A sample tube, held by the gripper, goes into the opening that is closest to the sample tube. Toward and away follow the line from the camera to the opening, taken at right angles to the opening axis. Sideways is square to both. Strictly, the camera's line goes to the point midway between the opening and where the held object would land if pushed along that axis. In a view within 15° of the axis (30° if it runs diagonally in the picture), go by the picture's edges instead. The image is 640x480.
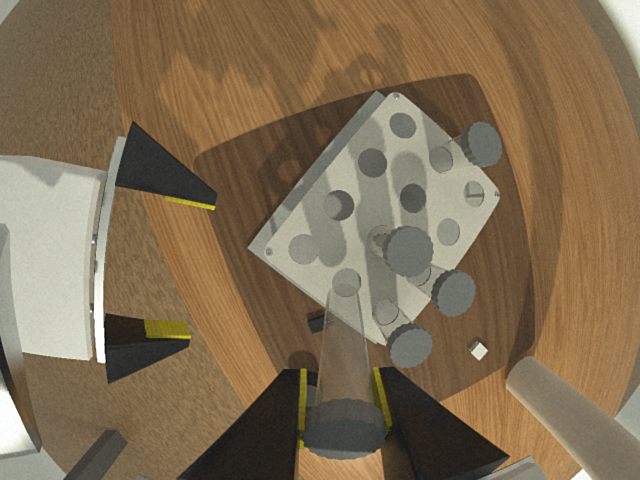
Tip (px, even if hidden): (342, 297)
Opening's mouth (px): (346, 282)
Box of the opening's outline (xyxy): [331, 268, 361, 297]
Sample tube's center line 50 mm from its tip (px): (343, 341)
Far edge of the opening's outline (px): (352, 295)
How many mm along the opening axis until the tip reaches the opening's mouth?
Can't tell exactly from this far: about 9 to 30 mm. A closer look would help.
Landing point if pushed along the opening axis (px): (339, 288)
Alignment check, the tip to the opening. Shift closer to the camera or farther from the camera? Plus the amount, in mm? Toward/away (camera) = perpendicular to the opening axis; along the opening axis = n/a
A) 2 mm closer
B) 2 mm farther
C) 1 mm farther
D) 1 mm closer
A
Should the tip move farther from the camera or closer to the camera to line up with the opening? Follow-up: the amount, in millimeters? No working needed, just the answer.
Closer, 2 mm
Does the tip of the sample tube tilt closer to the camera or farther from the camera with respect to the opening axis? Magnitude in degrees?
Closer, 5.2 degrees
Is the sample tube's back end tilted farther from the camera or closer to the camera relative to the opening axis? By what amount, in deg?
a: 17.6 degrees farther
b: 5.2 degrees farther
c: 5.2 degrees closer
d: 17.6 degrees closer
b
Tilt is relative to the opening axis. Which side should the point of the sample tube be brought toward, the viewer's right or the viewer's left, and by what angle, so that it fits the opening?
The viewer's left, 8.4°
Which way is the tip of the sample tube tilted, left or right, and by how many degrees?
Right, 8.4 degrees
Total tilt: 9.9 degrees
